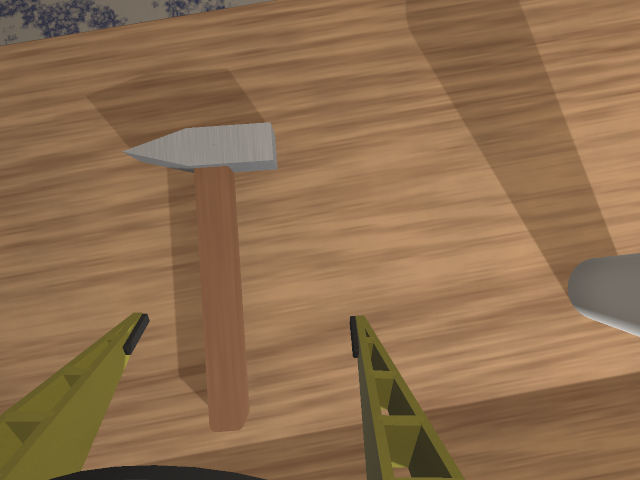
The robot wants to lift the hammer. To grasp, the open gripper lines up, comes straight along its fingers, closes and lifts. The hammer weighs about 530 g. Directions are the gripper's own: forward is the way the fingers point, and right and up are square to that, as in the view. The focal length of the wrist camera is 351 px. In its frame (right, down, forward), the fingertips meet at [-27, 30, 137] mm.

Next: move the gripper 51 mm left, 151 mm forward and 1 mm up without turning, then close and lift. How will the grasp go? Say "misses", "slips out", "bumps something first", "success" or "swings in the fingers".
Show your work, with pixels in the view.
Open fingertips: [163, 168] and [267, 170]
Their height above the table: 11 mm
Way in: clear.
The fingers overlap it by 13 mm from their tips.
Width at the pads: 26 mm
Once gripped, the pads press on it head-on.
Weight: about 530 g
Center of mass: [217, 166]
The pads can hold that.
Answer: success
